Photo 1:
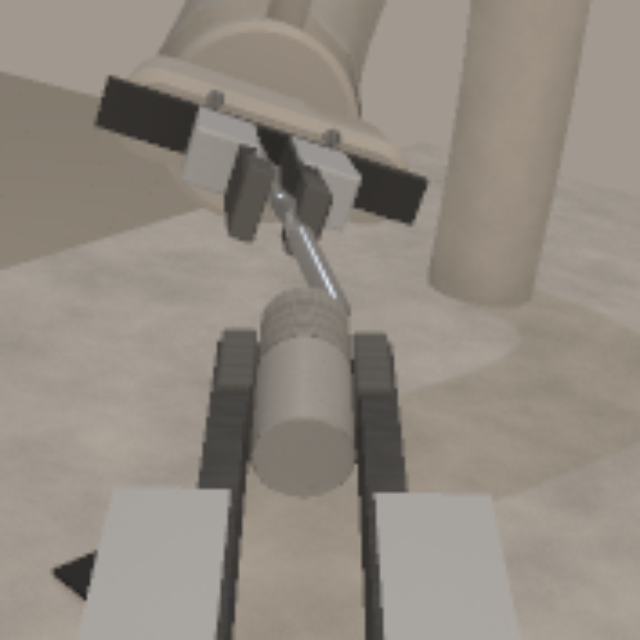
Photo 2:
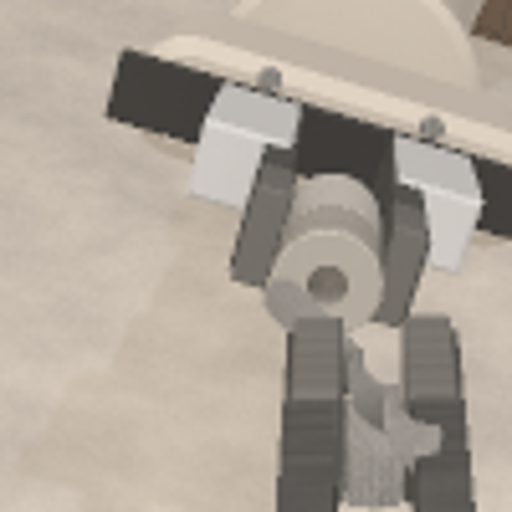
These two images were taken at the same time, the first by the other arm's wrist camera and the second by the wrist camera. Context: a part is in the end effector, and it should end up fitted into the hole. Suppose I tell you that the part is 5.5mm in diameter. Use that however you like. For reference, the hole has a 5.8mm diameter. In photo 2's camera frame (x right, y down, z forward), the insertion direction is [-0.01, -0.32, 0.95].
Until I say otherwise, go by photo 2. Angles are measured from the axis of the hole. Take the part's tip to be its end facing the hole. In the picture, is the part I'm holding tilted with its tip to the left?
Yes
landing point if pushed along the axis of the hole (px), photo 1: (338, 332)
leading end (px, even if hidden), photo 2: (281, 296)
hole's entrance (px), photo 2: (327, 285)
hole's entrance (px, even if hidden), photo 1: (305, 324)
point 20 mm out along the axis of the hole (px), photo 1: (306, 270)
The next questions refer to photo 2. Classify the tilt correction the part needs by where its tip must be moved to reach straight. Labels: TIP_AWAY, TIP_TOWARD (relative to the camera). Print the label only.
TIP_TOWARD
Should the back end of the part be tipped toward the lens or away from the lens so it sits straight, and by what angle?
Away from the lens, 3°
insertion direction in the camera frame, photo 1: [0.00, 0.54, -0.84]
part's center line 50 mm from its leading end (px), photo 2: (393, 414)
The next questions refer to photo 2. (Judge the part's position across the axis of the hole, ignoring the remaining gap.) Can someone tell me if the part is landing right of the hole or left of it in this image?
It's landing left of it.
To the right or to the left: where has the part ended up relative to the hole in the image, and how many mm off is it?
To the left, 6 mm
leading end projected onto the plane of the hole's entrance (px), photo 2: (283, 283)
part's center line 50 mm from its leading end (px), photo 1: (272, 180)
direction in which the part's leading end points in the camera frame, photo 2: [-0.30, -0.29, 0.91]
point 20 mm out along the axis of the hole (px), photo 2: (324, 328)
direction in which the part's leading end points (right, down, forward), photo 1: [0.27, 0.61, -0.74]
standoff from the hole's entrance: 6 mm
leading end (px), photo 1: (337, 314)
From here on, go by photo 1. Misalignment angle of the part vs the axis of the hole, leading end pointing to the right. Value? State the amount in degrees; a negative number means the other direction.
16
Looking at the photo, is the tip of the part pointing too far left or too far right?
It's pointing too far right.
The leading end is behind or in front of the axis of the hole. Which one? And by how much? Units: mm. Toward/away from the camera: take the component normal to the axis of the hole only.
behind, 2 mm
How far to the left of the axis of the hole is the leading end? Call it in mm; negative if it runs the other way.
-6
